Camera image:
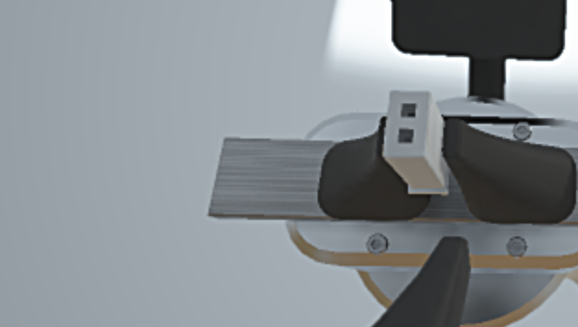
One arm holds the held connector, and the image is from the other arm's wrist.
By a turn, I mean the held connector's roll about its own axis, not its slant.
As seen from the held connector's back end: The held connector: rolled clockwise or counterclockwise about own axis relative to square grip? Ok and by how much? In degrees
Clockwise, 1°
